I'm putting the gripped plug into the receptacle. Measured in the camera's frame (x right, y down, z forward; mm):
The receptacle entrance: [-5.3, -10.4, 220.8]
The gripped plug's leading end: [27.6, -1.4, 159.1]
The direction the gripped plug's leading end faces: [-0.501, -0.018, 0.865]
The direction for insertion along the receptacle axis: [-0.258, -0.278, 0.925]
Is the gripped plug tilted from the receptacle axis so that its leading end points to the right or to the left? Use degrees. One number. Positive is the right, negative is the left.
-15.6

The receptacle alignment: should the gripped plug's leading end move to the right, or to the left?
left

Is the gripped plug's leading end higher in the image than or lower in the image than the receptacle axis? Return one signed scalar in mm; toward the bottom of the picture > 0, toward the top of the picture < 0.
-9.2

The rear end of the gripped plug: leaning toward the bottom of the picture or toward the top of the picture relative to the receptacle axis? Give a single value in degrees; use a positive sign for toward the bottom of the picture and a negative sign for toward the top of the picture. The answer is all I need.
-13.4
